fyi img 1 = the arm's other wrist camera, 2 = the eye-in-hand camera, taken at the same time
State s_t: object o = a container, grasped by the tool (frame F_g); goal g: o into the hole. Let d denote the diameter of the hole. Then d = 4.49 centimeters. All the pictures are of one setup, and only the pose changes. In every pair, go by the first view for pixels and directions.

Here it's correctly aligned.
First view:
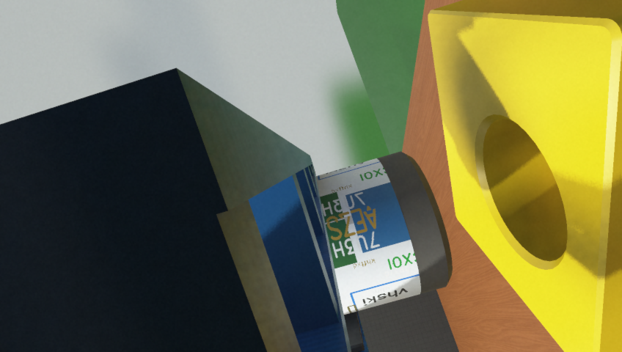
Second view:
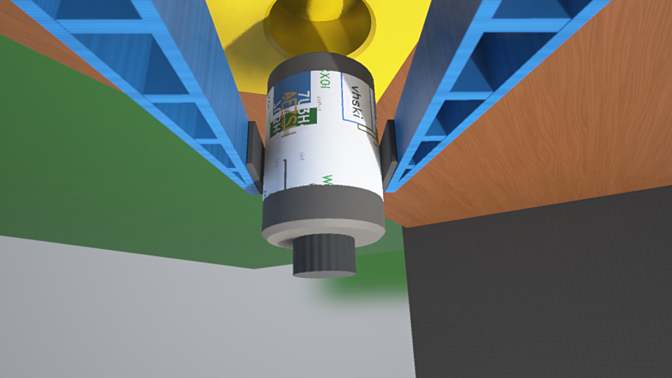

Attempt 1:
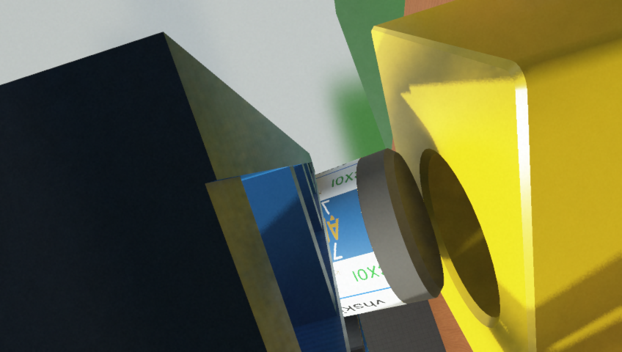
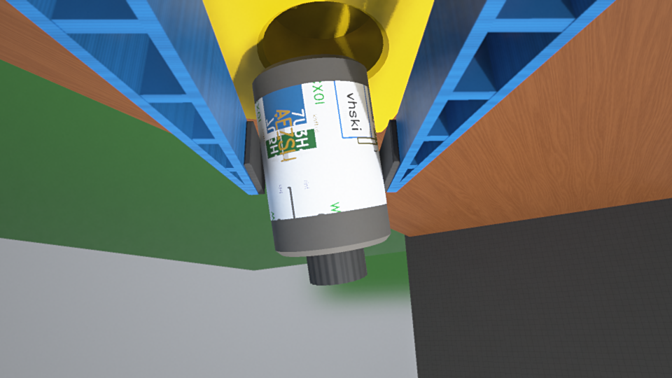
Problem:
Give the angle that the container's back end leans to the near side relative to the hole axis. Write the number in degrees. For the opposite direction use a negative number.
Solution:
-19
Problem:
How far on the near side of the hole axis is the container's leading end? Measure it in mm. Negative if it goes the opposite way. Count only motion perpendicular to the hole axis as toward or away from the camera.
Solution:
-1.7
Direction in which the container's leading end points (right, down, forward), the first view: [0.87, -0.32, -0.37]

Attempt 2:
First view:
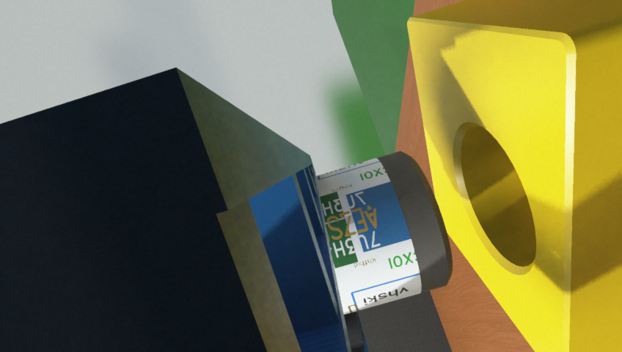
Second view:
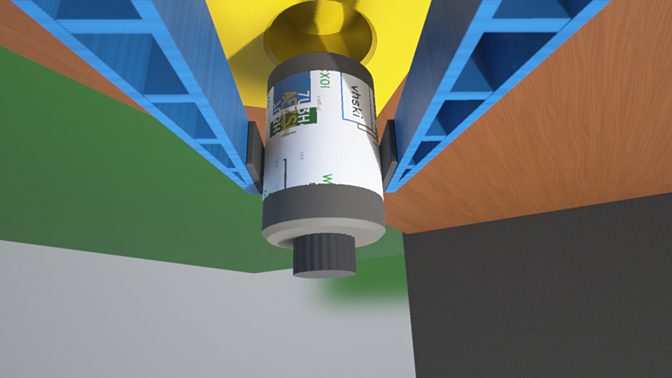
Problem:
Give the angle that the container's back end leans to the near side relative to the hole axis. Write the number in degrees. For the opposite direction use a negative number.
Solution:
0
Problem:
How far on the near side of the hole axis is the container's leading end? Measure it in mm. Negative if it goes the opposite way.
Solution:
0.5
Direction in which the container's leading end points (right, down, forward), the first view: [0.96, -0.29, -0.05]

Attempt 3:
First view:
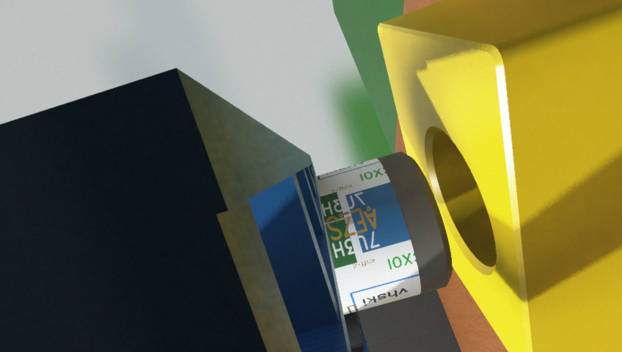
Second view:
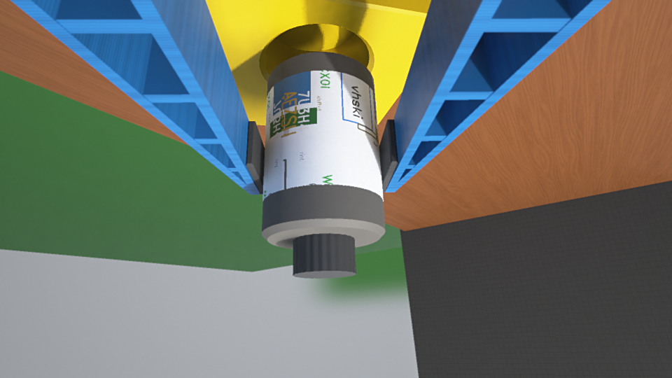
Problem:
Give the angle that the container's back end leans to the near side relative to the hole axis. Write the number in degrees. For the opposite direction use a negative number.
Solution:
1
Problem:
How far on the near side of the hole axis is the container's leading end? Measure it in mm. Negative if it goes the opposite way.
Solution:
2.2
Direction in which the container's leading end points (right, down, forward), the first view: [0.96, -0.28, -0.06]

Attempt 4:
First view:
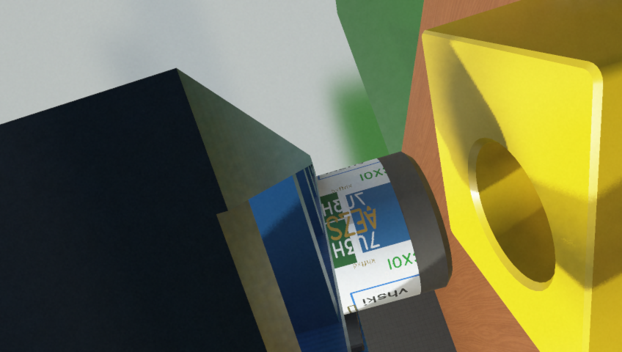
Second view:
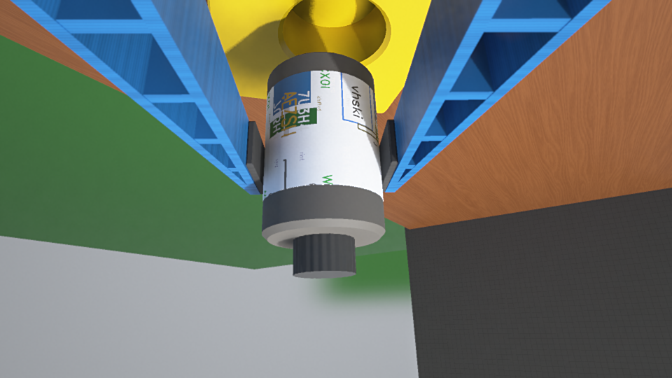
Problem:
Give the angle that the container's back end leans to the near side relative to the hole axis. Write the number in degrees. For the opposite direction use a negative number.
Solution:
0
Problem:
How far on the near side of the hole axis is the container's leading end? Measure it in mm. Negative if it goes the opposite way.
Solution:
2.9
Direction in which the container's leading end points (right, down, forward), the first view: [0.96, -0.28, -0.06]

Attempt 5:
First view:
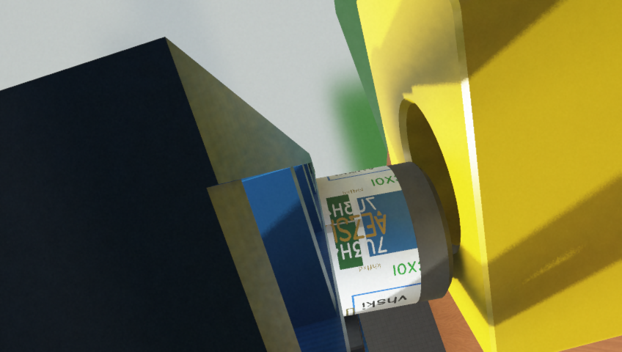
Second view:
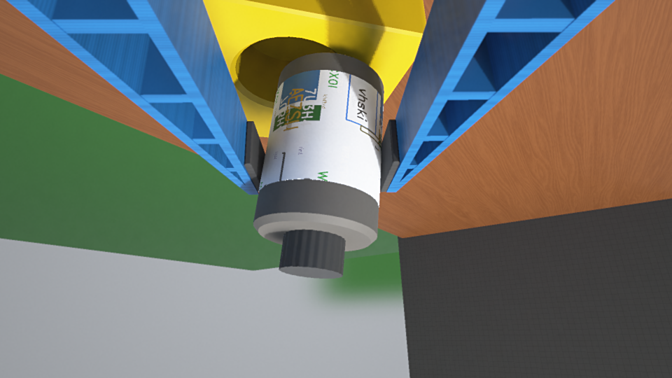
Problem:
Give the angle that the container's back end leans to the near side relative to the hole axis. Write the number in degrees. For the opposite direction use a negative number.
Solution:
5
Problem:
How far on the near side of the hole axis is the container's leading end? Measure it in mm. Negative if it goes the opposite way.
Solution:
-6.7
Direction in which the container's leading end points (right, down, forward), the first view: [0.98, -0.18, 0.01]
